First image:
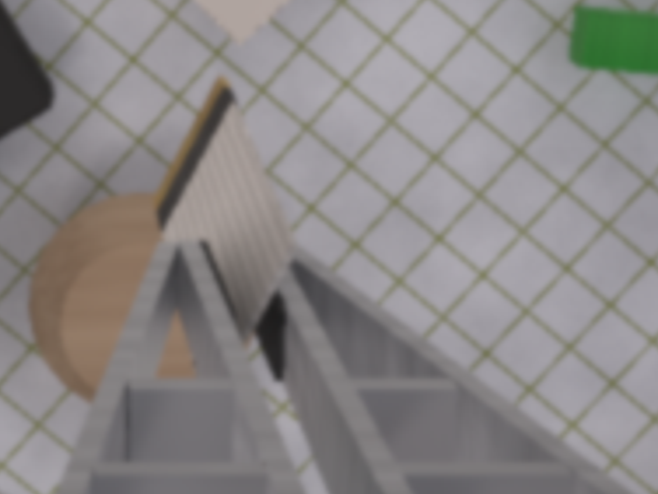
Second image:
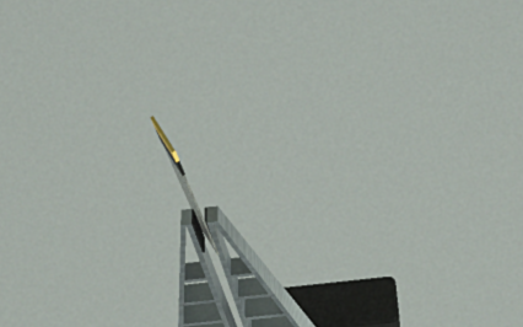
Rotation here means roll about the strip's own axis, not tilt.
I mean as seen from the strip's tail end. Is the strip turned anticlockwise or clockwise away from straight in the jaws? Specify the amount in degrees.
clockwise, 26°
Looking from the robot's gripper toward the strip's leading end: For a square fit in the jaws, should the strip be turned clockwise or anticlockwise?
anticlockwise
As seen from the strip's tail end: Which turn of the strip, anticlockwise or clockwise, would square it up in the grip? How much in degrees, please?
anticlockwise, 26°
